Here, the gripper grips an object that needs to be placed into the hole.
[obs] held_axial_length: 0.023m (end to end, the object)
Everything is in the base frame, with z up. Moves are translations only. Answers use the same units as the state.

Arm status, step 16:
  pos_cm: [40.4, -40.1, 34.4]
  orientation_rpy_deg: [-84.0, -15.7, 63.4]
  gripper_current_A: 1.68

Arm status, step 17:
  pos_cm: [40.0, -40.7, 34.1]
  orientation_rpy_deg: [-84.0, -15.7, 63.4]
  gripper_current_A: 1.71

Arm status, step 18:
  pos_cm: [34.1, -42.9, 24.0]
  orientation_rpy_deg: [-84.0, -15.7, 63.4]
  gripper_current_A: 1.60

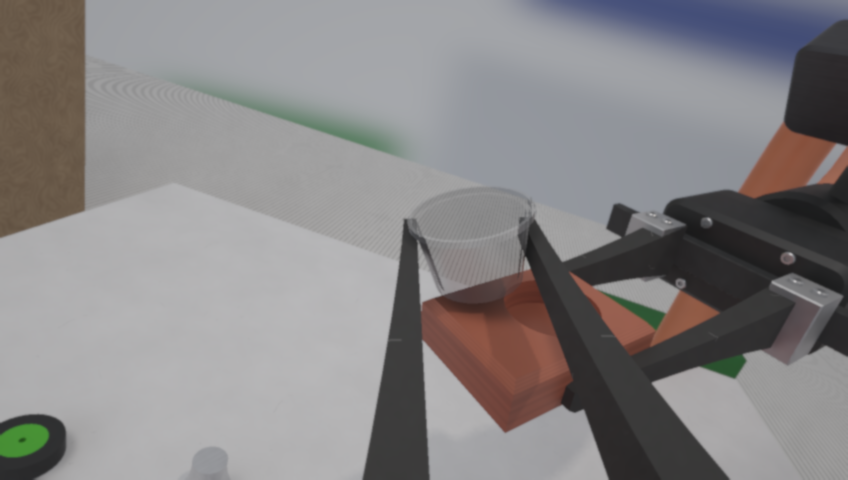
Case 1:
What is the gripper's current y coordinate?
-42.9 cm

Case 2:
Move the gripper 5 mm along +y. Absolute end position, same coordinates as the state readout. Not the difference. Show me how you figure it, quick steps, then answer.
Now at [34.1, -42.9, 24.0]
Move by [0.0, 0.5, 0.0]
x: 34.1 + 0.0 = 34.1
y: -42.9 + 0.5 = -42.4
z: 24.0 + 0.0 = 24.0
So: [34.1, -42.4, 24.0]
